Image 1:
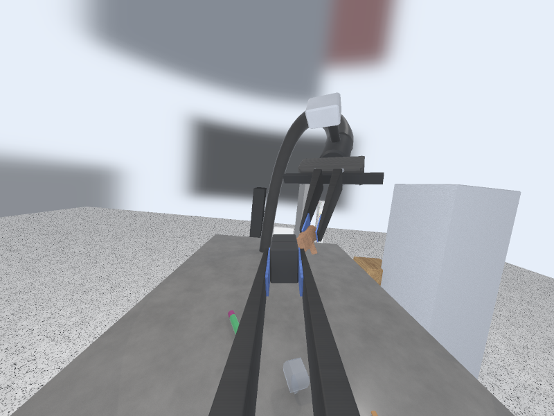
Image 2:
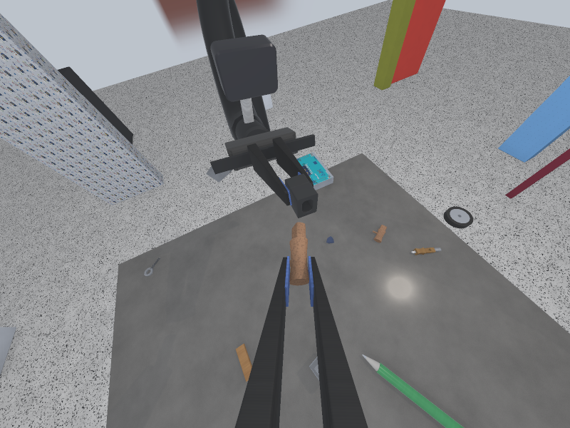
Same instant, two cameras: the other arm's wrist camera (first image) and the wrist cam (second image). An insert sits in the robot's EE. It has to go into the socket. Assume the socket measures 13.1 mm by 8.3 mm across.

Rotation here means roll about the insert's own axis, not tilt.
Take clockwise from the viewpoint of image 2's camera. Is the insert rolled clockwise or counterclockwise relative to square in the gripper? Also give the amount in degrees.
clockwise, 23°

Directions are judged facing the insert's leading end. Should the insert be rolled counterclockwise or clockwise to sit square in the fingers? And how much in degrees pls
clockwise, 23°

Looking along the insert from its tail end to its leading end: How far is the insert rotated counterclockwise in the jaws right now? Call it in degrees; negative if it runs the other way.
-23

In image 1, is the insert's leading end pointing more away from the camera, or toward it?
toward
